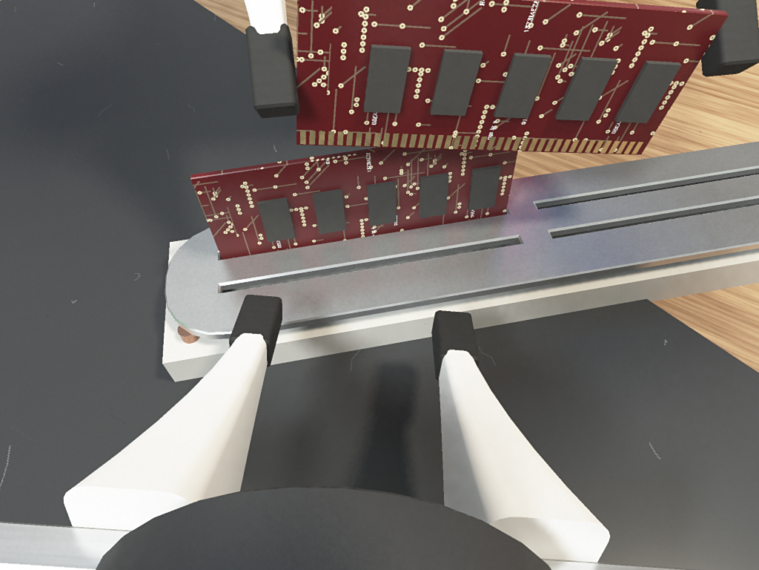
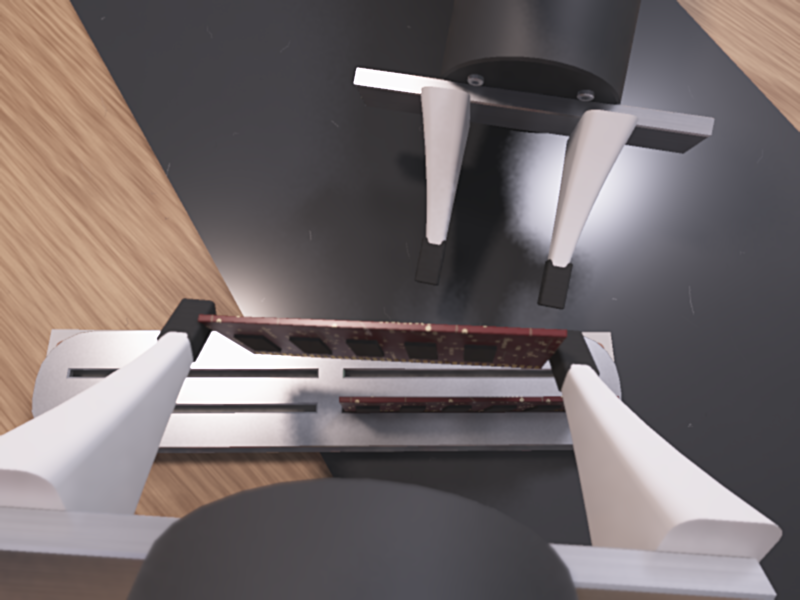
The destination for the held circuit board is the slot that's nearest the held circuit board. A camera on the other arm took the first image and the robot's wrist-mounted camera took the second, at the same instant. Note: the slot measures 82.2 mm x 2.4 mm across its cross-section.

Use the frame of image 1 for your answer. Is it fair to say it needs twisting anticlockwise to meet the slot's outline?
Yes
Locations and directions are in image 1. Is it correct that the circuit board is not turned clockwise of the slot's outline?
No
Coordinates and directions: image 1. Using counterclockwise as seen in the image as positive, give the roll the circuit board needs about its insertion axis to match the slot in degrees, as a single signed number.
4
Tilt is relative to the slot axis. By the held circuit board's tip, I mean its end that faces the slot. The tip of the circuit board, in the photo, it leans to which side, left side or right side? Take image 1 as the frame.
left
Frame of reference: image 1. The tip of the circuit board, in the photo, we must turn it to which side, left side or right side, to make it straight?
right
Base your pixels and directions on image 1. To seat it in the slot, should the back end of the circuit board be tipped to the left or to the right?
left
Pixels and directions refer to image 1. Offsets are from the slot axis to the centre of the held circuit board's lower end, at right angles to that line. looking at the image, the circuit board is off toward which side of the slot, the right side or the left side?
the right side
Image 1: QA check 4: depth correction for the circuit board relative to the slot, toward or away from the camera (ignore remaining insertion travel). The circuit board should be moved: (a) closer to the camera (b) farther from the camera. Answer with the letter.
a
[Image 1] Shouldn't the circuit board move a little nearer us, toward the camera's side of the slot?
Yes
